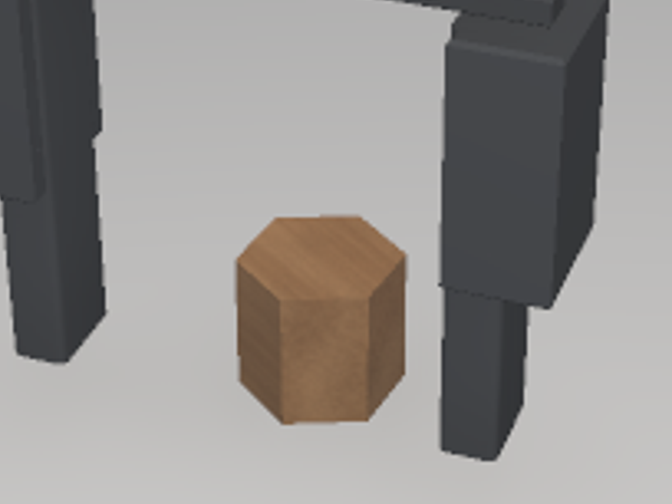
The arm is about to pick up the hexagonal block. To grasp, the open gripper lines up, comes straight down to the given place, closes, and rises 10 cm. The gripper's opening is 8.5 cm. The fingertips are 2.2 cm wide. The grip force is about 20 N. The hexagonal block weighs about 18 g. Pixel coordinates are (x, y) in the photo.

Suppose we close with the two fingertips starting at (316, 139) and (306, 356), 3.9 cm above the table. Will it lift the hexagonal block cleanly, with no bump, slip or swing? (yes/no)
no
